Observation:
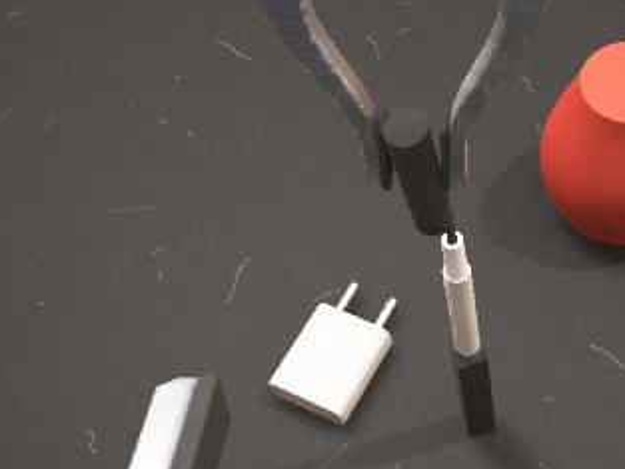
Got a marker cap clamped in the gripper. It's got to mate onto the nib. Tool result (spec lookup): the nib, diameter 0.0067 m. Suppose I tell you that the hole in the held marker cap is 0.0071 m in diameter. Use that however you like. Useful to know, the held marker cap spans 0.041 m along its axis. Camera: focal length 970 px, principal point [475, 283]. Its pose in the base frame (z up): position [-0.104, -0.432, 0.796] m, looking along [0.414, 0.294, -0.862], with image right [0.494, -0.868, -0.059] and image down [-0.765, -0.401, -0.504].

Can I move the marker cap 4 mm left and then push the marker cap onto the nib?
No. That move goes the wrong way. Swing the marker cap's rear end 4 degrees right and 2 degrees farther from the camera, pivoting on its leading end. Move the marker cap 4 mm right. Then slide it straight on.
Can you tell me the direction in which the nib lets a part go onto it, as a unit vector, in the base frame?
[0.00, 0.00, -1.00]
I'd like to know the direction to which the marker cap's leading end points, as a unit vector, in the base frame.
[0.08, -0.03, -1.00]
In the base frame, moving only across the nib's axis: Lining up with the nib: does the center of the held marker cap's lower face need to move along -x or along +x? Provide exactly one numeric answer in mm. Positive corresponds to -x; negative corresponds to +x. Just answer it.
-3
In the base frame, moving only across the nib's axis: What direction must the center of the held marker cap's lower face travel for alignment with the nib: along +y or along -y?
-y
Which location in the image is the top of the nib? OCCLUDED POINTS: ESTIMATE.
[449, 218]
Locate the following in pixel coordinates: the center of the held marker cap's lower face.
[434, 218]
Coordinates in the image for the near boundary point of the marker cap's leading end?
[436, 236]
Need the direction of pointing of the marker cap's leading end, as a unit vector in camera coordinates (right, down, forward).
[0.13, 0.46, 0.88]
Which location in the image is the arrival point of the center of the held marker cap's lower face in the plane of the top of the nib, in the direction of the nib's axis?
[434, 222]
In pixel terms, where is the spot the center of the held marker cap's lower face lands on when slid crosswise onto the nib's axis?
[448, 215]
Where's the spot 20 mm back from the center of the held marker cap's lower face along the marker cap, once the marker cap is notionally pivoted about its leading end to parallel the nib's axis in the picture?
[426, 174]
